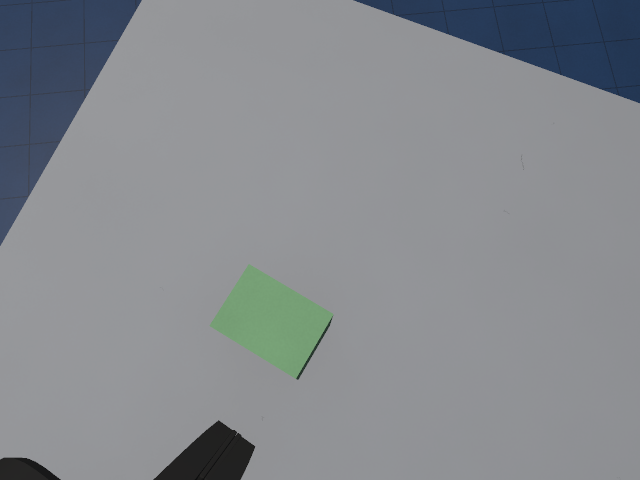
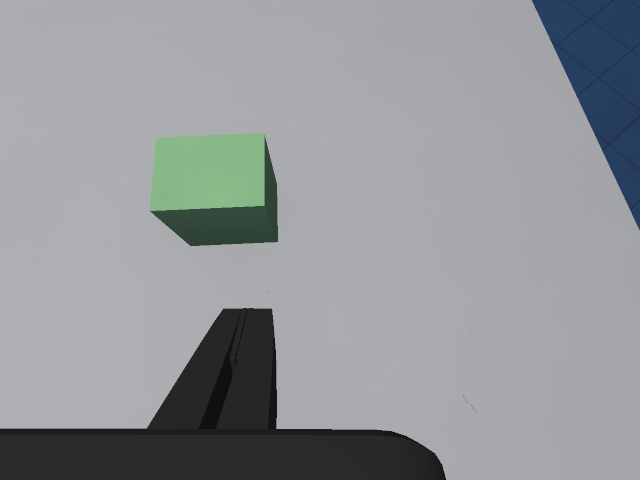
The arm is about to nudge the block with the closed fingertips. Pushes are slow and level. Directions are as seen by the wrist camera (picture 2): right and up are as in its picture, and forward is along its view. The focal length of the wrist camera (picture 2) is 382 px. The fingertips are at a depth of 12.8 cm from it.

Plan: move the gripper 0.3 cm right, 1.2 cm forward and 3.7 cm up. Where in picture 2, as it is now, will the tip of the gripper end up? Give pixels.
[263, 211]

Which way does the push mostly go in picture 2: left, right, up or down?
up

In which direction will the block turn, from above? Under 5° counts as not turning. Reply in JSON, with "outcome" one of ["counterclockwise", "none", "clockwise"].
{"outcome": "counterclockwise"}
